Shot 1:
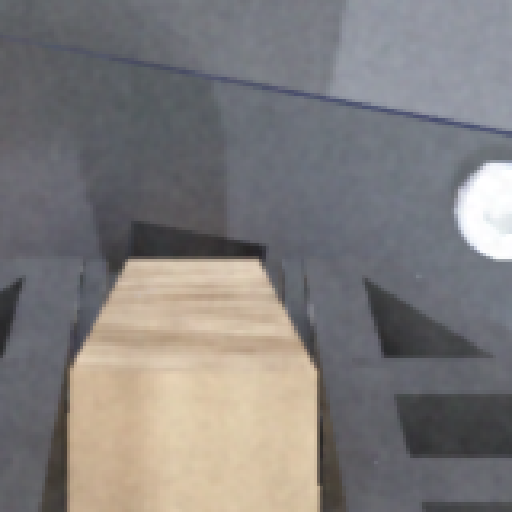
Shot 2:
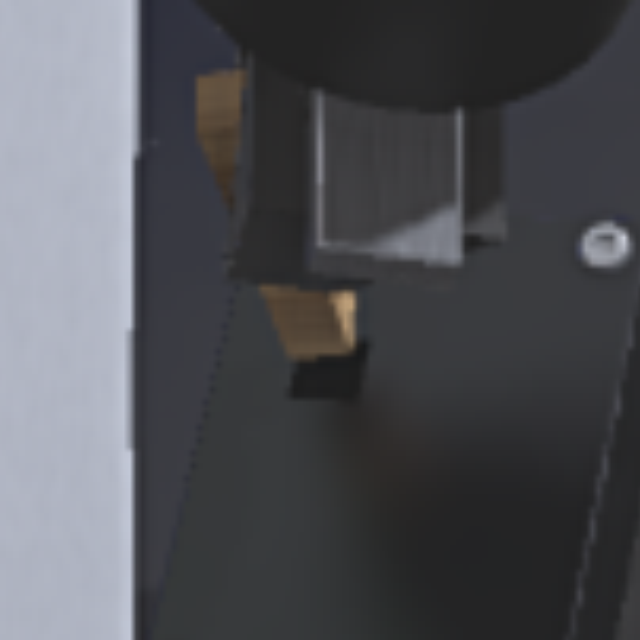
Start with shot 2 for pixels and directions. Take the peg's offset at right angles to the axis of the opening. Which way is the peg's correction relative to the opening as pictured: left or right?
Left
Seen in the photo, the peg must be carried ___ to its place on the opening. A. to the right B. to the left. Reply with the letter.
B
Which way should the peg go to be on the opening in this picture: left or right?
left
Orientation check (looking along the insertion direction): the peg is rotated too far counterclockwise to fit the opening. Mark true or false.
True
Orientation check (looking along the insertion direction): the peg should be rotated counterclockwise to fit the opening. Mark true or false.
False
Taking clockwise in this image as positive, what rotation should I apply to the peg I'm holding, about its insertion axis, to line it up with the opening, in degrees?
+11°
